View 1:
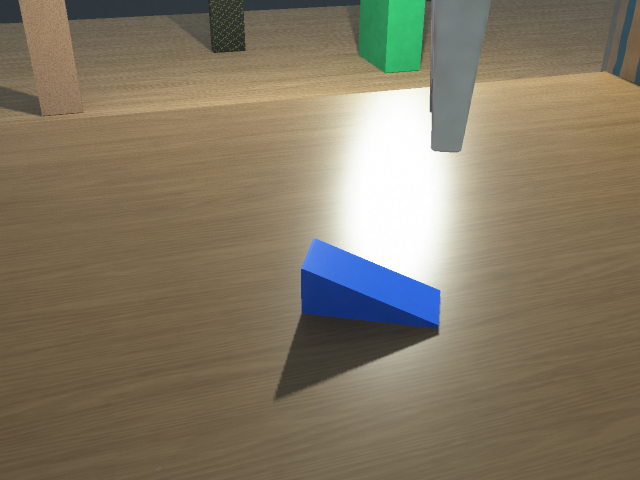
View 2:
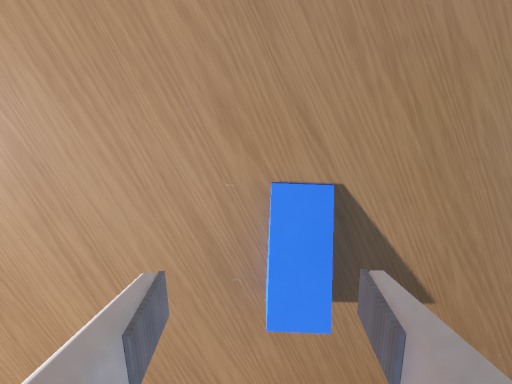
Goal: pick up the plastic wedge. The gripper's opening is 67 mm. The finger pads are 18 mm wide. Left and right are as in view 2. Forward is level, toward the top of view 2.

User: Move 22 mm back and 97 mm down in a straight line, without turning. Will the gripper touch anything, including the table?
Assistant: No
